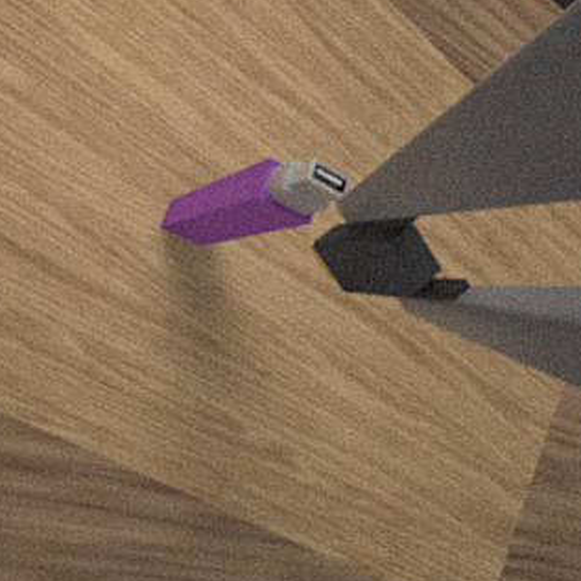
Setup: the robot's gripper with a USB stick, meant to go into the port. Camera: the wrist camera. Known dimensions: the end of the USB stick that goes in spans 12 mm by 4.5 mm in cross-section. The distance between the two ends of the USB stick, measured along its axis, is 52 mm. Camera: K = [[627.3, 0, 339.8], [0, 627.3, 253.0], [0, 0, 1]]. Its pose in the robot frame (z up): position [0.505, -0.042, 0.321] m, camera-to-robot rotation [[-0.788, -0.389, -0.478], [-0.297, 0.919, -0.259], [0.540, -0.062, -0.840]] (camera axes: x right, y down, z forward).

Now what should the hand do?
Swing the USB stick's rear end 9 degrees away from the camera, pivoting on its tip. Roll it 32 degrees counterclockwise, as seen from its rear end. Shift the USB stick 23.3 mm up in the image and 14.8 mm away from the camera. Then guide it straight in.
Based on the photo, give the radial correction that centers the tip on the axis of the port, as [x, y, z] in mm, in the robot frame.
[1.2, -27.6, 0.0]
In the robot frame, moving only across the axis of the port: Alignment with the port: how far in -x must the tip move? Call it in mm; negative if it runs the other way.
-1.2
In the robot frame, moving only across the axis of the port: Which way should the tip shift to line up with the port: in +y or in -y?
-y
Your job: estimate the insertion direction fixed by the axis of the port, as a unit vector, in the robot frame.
[0.00, 0.00, -1.00]
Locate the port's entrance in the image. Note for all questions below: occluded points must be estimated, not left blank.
(329, 179)
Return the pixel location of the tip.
(324, 258)
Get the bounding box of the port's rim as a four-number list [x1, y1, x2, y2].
[311, 163, 347, 194]
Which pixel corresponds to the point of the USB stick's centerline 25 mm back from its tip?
(361, 257)
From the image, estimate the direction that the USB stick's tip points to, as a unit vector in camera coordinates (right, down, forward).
[-0.41, 0.02, 0.91]
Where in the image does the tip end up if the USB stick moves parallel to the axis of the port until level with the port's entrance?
(306, 260)
